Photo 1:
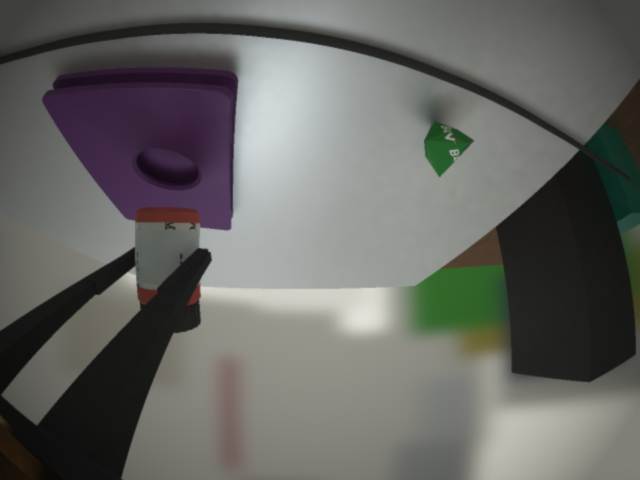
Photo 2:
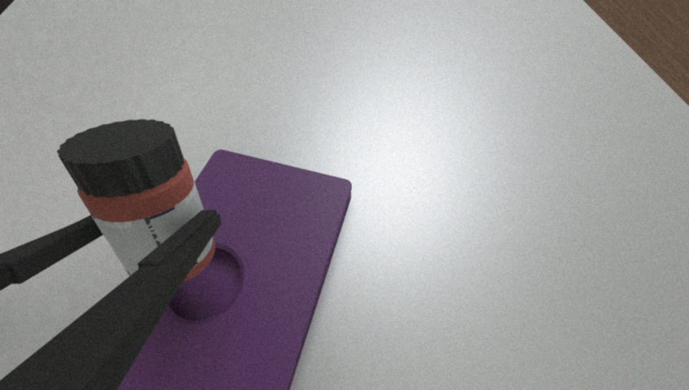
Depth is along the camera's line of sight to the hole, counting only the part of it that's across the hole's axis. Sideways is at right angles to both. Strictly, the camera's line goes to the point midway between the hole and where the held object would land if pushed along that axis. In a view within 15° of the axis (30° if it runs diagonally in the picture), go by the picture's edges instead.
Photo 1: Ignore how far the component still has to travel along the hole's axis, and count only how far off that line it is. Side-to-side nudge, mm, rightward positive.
-6 mm
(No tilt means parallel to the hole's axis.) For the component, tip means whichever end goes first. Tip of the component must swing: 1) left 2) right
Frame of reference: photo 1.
2
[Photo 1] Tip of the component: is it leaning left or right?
Left.
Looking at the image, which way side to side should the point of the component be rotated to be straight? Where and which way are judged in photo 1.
Right
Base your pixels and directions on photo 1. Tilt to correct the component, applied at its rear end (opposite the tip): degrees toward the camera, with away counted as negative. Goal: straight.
18°
